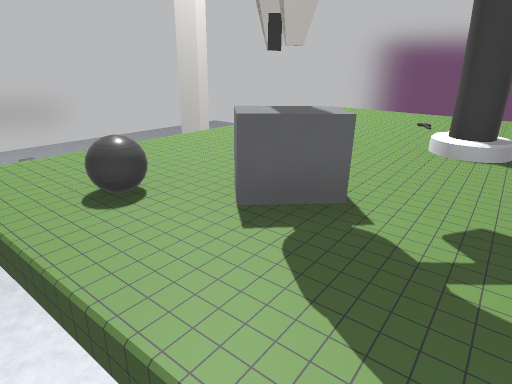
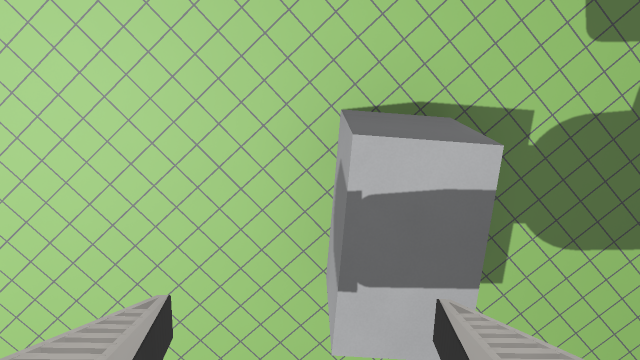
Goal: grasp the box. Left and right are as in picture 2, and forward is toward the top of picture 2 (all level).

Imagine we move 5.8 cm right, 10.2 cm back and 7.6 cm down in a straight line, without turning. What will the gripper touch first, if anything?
Nothing
